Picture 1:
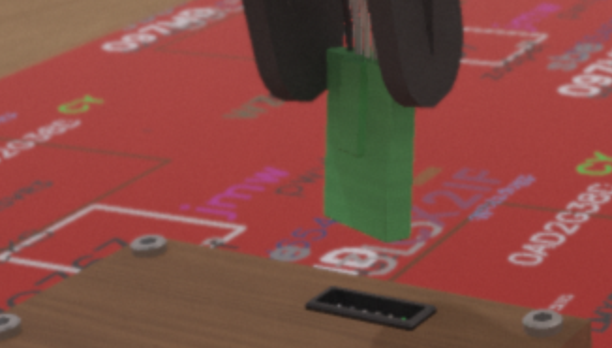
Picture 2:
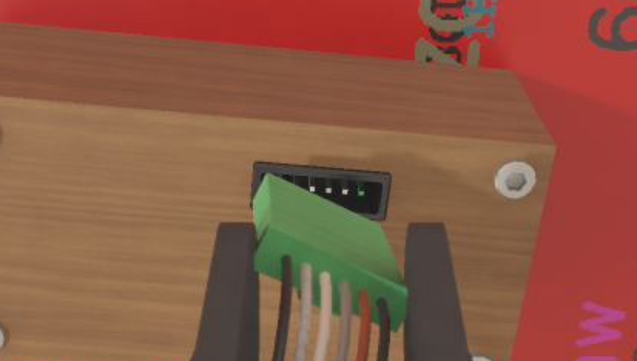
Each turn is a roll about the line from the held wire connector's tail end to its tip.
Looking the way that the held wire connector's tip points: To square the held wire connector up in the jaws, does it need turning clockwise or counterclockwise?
counterclockwise

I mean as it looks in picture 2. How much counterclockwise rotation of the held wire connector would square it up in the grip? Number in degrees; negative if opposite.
27

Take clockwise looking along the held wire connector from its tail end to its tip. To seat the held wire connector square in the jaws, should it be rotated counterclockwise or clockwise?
counterclockwise
